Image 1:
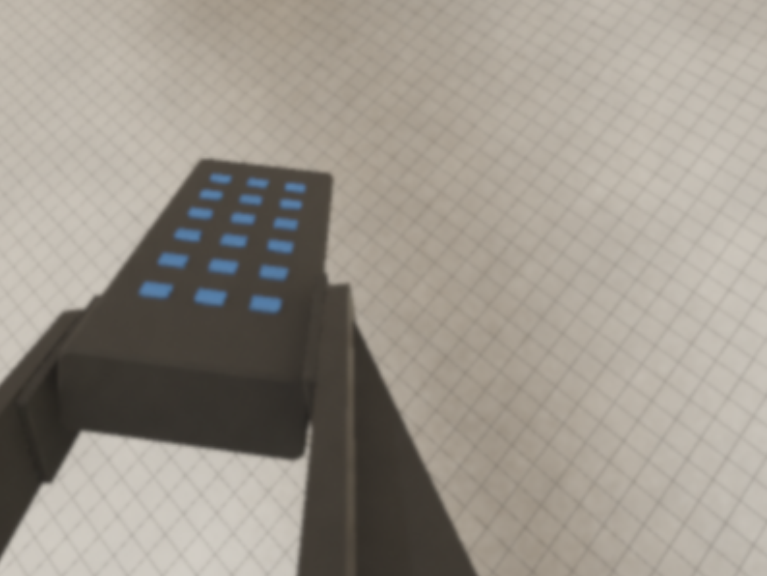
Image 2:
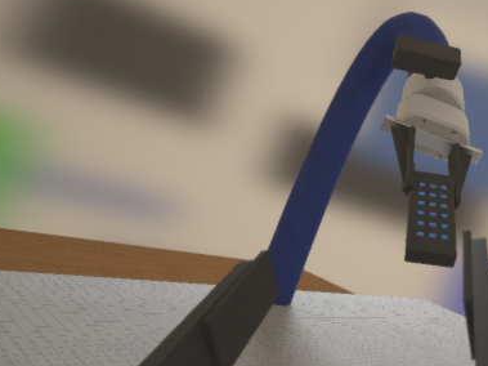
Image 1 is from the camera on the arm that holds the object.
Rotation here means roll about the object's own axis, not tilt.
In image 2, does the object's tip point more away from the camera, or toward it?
toward
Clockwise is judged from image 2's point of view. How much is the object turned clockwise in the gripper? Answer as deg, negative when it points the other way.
-14.1
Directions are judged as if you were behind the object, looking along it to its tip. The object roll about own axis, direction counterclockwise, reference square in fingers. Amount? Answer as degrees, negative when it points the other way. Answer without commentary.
-14.1
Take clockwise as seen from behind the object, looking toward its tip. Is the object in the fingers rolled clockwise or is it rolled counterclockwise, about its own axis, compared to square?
clockwise
